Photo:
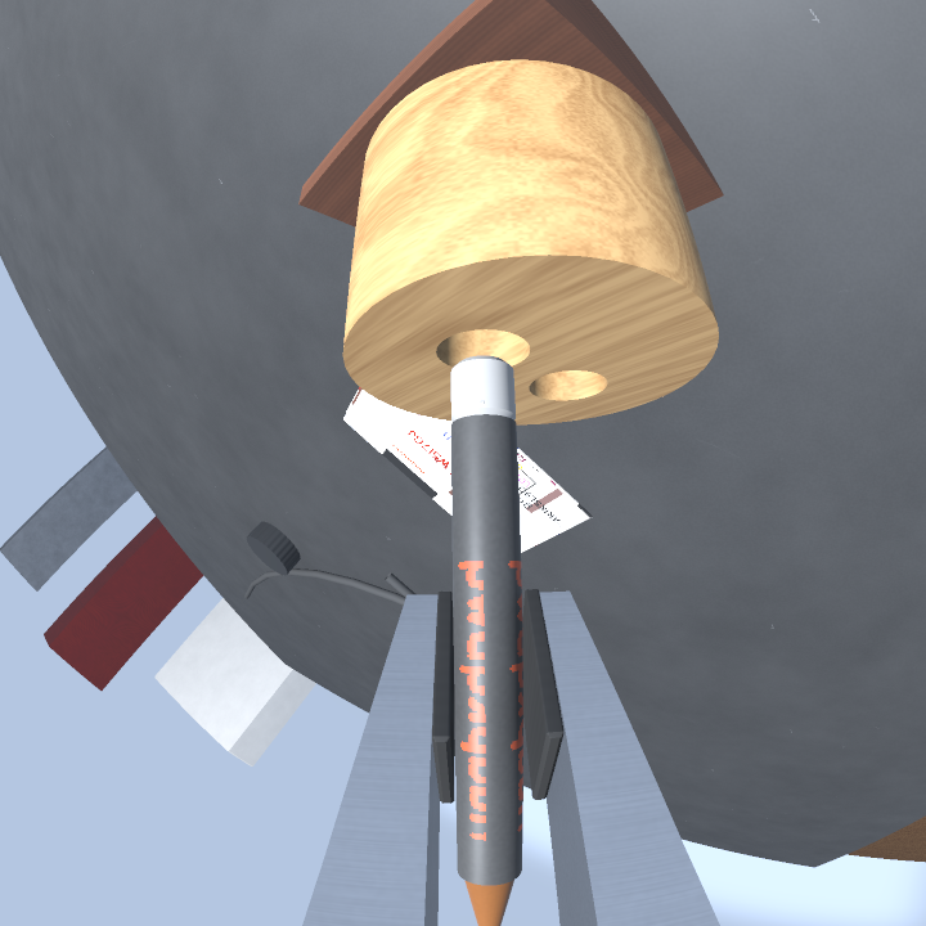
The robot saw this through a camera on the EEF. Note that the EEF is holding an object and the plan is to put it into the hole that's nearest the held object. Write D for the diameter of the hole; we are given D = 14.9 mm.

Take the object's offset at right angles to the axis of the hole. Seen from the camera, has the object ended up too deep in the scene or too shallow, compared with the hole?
Too shallow
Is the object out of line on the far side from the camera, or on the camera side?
On the camera side, 2 mm.
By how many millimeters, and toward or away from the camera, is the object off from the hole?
2 mm toward the camera.
